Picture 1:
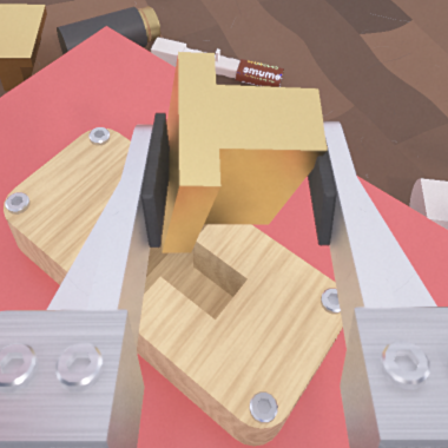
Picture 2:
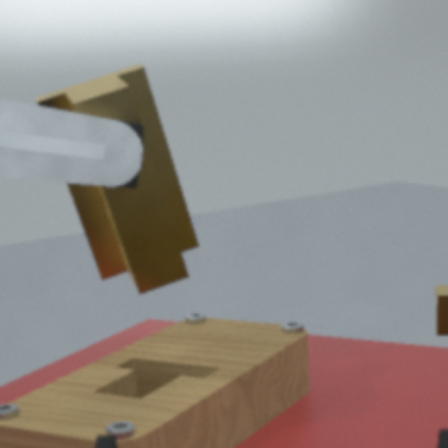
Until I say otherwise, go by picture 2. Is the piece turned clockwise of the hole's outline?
No.

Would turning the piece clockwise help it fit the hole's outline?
Yes.

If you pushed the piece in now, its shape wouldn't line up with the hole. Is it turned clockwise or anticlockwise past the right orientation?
It's turned anticlockwise past it.

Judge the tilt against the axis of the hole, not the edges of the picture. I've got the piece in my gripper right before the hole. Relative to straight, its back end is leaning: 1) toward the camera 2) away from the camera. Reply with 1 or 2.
1

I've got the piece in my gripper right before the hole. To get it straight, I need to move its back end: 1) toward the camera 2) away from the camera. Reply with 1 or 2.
2

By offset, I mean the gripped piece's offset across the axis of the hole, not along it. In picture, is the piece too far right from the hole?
Yes

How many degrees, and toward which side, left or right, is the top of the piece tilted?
13.4 degrees, left

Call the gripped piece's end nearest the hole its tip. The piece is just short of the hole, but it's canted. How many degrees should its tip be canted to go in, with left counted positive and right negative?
+13.4°

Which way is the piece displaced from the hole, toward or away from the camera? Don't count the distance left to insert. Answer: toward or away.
toward
